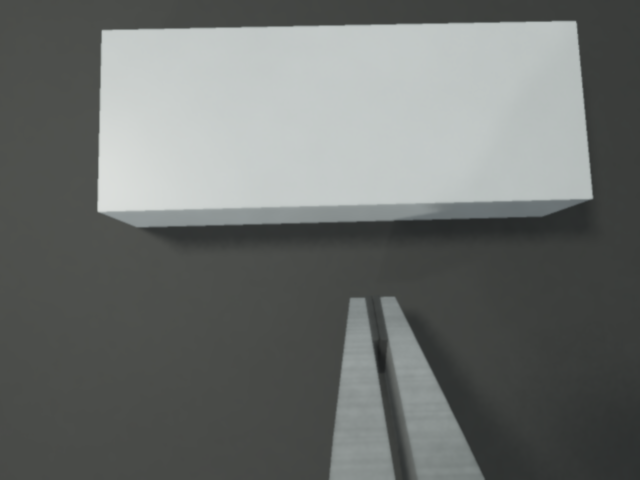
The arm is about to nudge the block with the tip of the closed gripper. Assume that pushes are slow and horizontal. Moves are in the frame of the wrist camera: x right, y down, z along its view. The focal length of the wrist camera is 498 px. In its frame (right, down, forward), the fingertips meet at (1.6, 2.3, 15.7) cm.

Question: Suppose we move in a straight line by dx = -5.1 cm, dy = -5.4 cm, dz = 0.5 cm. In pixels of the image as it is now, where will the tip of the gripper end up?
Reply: (212, 145)

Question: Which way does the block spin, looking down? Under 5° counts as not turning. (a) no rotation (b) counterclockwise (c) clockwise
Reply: c

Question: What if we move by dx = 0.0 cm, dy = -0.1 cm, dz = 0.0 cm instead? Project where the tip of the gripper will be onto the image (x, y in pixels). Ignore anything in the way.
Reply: (370, 309)

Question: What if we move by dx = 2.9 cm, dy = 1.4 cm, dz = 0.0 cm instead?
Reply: (463, 357)

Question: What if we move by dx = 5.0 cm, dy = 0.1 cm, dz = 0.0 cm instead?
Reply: (529, 316)
